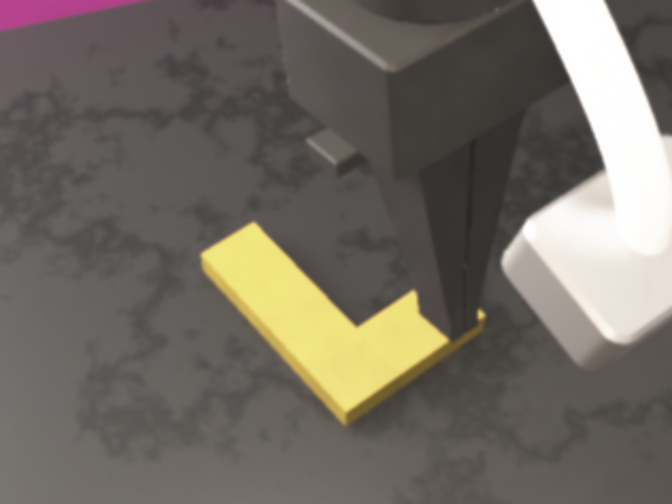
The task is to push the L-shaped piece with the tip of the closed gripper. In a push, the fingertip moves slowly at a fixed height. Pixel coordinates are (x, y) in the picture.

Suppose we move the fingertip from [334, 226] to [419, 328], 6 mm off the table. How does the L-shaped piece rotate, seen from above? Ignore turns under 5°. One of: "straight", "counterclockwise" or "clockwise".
clockwise
